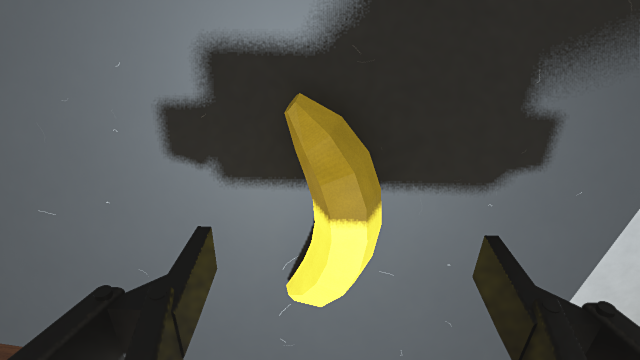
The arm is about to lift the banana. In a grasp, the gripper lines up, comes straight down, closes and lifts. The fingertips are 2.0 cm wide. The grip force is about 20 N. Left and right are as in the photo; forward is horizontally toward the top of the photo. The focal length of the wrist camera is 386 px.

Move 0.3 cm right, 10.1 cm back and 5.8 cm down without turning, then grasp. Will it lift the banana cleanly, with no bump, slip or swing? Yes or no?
No
